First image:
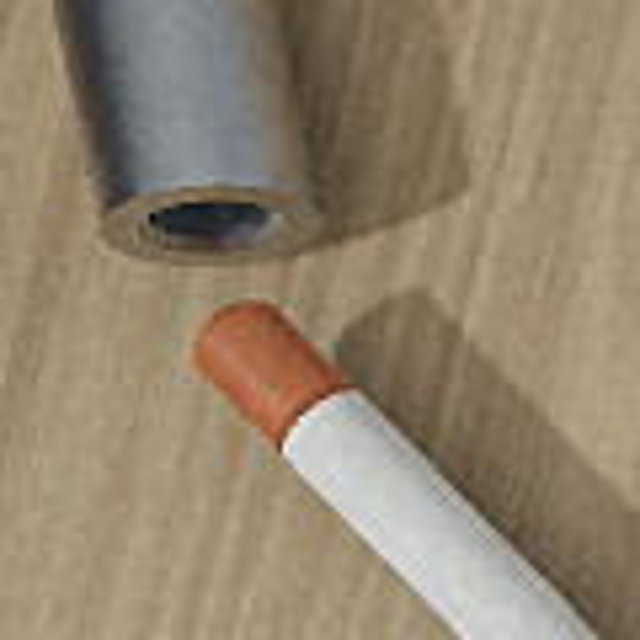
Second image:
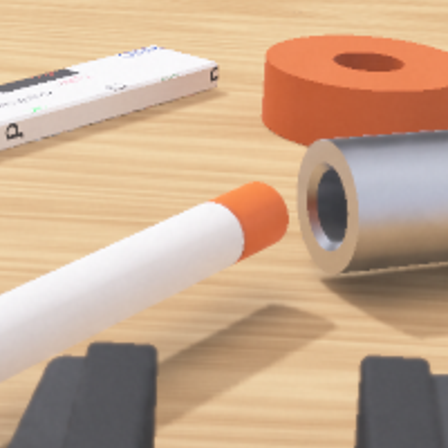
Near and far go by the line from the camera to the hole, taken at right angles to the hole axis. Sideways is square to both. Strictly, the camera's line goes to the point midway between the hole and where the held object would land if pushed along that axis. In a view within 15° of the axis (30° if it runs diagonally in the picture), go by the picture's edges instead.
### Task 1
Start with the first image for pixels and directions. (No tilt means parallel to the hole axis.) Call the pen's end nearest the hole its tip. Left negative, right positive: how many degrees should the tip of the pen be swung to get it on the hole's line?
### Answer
30°
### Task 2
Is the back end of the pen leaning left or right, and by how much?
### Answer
Right, 30°
